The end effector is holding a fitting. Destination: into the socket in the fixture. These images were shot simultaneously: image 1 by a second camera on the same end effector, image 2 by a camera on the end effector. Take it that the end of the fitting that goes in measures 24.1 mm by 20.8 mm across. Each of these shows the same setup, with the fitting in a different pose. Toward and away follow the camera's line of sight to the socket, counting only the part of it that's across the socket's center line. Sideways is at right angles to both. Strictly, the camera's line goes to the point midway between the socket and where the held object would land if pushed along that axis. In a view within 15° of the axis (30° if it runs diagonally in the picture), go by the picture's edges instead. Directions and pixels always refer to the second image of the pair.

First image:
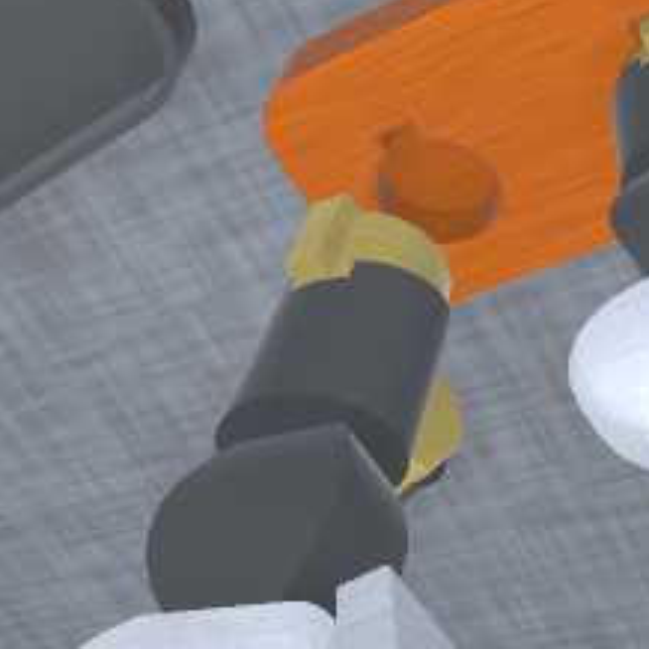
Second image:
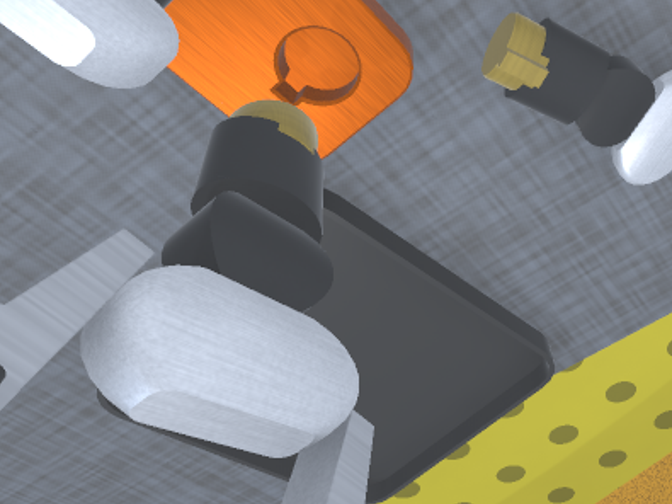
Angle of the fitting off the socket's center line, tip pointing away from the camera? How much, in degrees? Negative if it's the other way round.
-4
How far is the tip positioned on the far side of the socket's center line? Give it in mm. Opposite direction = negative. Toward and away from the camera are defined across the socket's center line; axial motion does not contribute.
9.4
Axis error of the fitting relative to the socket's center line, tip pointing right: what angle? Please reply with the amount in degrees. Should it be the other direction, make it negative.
-9
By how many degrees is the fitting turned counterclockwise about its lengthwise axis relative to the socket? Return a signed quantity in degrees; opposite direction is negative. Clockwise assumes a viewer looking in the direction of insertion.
0

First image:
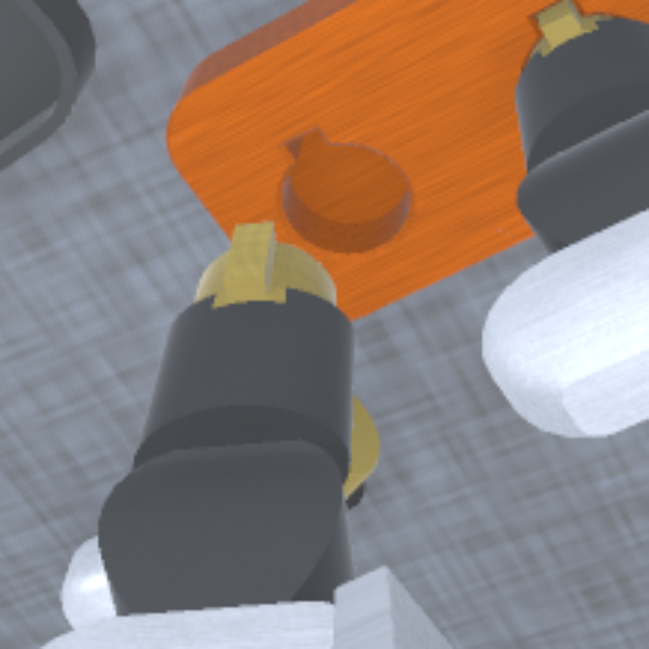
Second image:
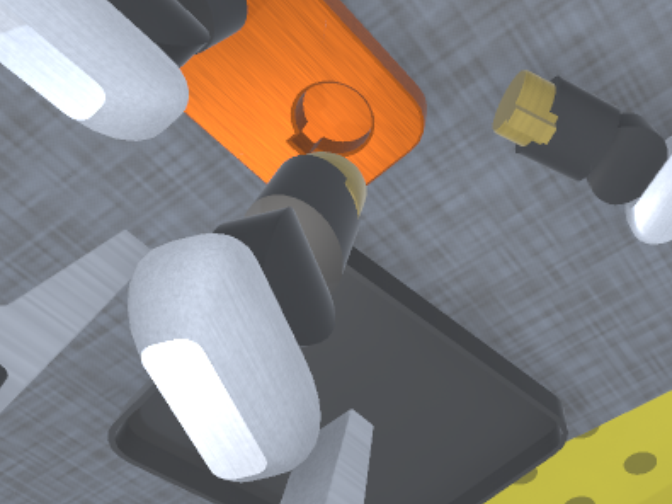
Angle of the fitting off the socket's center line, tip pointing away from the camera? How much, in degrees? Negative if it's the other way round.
2
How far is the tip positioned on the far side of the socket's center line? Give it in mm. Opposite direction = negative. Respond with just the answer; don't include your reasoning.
7.3
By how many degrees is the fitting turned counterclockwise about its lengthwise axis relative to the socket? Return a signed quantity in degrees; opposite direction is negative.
-26

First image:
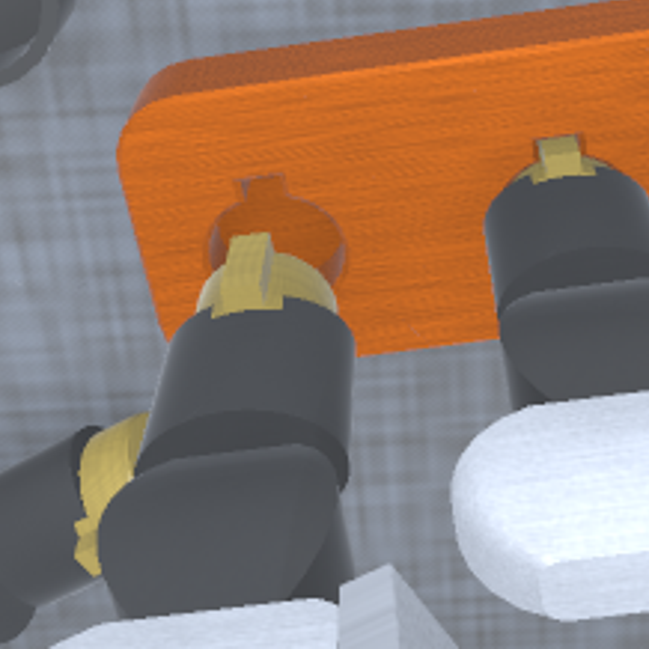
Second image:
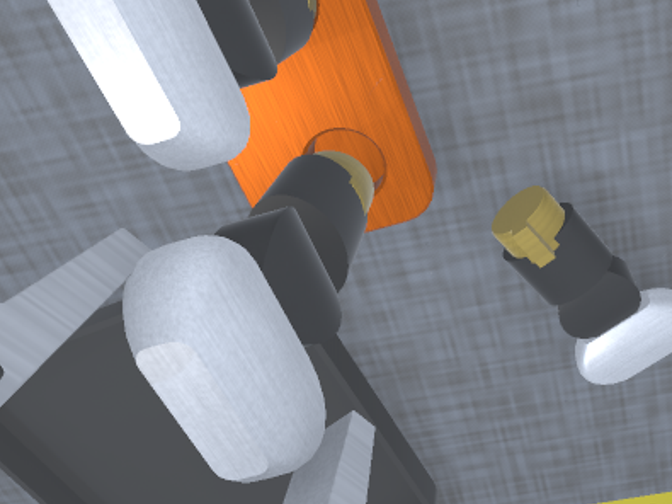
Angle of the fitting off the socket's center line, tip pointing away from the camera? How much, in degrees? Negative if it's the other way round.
0
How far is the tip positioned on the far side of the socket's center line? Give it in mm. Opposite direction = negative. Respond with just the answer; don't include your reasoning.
-0.1
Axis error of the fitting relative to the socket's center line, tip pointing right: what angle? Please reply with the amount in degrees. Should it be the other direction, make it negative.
0
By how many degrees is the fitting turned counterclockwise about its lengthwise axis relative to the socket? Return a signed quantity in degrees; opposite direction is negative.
0

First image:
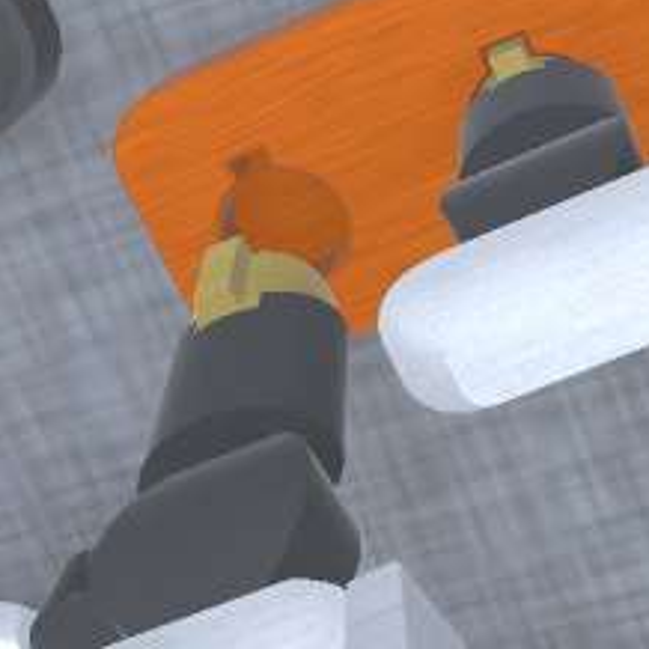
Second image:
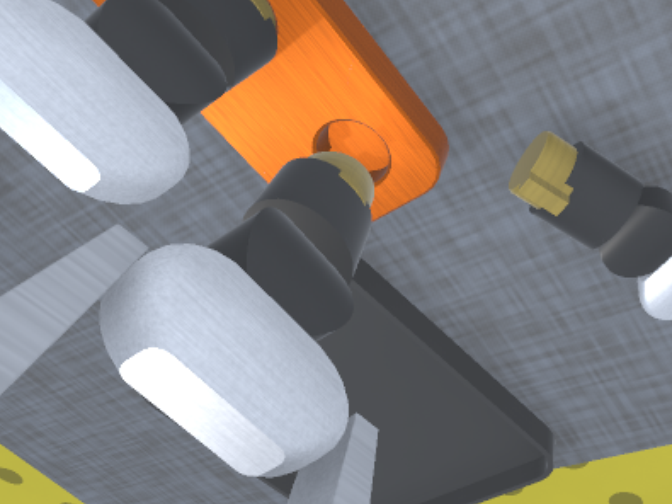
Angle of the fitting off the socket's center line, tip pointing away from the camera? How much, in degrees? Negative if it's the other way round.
10
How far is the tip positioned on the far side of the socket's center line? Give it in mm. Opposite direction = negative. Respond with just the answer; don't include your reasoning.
-3.0
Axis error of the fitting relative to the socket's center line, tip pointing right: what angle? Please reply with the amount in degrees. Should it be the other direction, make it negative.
-3
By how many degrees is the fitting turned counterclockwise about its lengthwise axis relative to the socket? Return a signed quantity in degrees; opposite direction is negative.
-1
